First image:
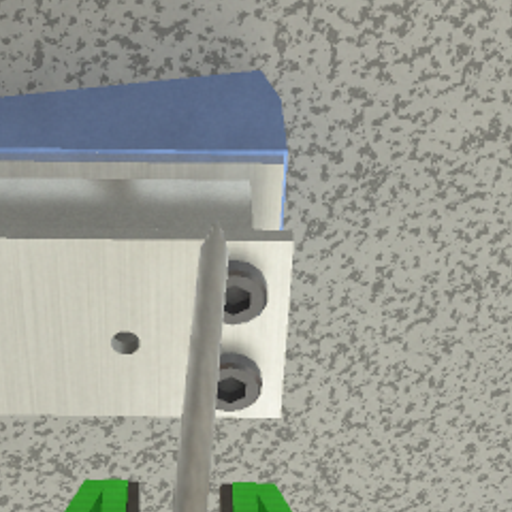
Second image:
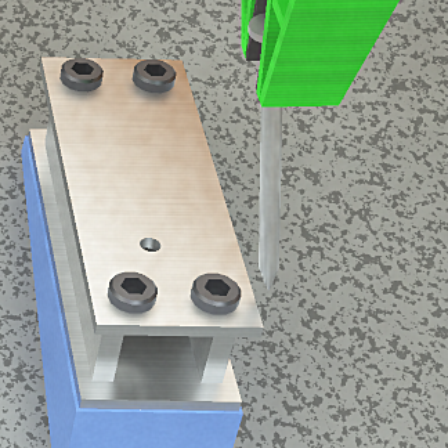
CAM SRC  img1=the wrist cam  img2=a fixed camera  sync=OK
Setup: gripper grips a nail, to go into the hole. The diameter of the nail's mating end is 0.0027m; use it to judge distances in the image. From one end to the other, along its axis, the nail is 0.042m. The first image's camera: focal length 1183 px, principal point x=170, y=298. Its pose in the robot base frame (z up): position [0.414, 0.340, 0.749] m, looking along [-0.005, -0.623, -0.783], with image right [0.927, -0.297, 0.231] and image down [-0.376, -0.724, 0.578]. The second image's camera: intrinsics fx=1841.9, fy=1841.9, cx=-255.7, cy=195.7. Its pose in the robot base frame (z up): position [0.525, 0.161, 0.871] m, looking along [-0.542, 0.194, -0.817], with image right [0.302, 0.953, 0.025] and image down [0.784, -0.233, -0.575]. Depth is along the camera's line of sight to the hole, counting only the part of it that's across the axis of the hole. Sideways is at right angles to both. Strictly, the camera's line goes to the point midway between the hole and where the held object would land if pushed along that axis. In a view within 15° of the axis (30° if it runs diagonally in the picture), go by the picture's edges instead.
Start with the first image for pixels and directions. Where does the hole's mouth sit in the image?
x=125, y=343
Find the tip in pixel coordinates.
x=217, y=222
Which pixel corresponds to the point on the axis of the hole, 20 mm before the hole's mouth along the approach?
x=114, y=486
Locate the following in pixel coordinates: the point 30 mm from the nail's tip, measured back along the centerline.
x=191, y=492
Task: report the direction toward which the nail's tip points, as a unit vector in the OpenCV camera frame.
[0.09, -0.72, 0.68]
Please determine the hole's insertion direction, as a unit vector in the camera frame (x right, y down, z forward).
[0.02, -0.59, 0.80]
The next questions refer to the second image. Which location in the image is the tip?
x=268, y=289
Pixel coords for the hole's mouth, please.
x=150, y=244
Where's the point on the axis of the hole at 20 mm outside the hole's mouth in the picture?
x=175, y=133
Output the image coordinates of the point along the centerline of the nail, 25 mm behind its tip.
x=271, y=139
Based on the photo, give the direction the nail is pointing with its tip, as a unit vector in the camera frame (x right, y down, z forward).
[0.15, 0.80, 0.58]
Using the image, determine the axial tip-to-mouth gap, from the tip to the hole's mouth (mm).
0.2 mm
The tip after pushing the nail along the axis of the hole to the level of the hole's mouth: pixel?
x=268, y=290
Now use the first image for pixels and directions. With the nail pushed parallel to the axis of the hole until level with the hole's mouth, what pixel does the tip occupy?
x=217, y=220
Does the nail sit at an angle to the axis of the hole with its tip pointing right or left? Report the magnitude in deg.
right, 4°
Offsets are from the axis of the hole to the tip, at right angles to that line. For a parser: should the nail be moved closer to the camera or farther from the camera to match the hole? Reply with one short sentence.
It should be moved farther from the camera.
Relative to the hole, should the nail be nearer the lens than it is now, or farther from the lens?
Farther
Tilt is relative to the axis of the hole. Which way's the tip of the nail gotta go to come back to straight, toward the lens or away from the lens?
Away
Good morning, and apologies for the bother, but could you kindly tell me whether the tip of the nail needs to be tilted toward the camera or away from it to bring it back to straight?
Away
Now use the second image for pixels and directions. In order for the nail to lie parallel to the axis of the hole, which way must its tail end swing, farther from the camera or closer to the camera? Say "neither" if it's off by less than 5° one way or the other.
neither
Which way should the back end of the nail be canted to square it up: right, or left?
It should be canted right.
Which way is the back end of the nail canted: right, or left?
It's canted left.
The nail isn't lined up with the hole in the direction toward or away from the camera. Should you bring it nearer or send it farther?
Farther
